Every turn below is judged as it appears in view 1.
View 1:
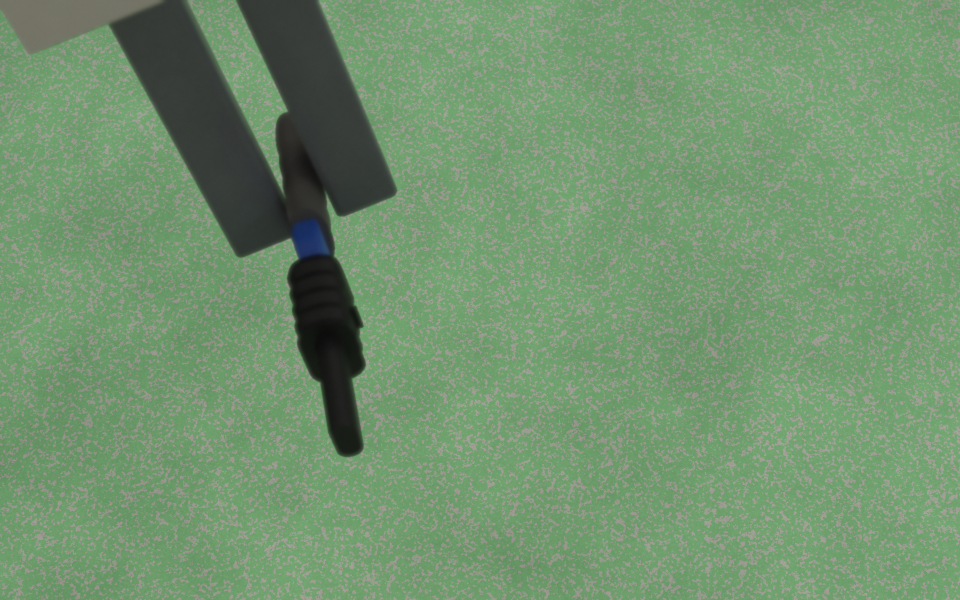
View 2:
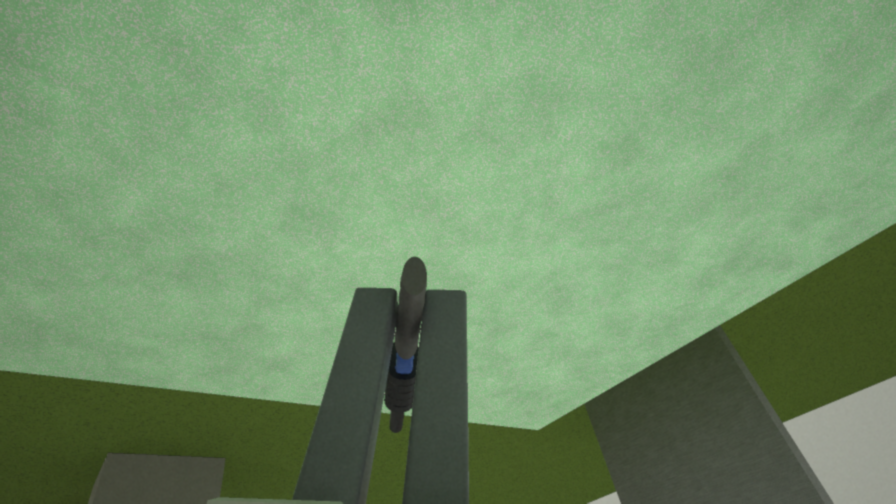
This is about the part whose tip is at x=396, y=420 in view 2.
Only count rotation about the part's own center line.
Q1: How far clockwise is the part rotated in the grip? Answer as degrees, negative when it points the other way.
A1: 3.1
